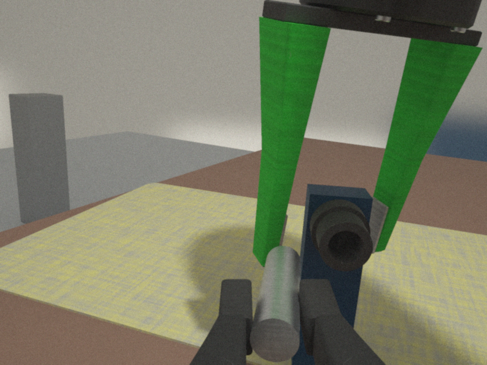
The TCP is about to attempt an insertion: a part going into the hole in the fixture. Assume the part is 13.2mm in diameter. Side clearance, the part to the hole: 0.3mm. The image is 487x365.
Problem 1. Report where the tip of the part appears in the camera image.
(283, 261)
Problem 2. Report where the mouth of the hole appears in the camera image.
(345, 247)
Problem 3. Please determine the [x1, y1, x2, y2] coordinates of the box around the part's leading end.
[266, 245, 300, 277]
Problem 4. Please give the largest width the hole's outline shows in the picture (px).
35 px
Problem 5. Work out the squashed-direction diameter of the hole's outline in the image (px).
31 px
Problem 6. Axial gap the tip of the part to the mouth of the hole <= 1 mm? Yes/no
No
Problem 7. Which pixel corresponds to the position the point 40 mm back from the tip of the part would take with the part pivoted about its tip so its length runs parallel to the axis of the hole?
(284, 324)
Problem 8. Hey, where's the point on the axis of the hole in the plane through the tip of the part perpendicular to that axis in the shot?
(350, 259)
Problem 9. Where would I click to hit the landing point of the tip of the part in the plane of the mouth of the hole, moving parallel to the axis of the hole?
(283, 249)
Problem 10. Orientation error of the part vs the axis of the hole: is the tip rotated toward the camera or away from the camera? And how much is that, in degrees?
Away, 2.3 degrees
